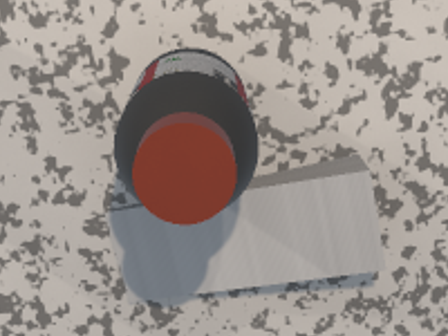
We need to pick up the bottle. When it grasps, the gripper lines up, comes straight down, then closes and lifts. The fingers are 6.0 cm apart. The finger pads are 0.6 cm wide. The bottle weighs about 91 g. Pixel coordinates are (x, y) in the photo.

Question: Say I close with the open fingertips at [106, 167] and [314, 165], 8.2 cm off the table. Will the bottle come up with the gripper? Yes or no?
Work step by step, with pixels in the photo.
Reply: Way in: clear.
The fingers overlap it by 1.9 cm from their tips.
Width at the pads: 3.1 cm
Once gripped, the pads press on it about 15° from head-on.
Weight: about 91 g
Center of mass: [187, 131], 0.2 cm horizontally from the middle of where it's gripped
The pads can hold that.
Answer: Yes
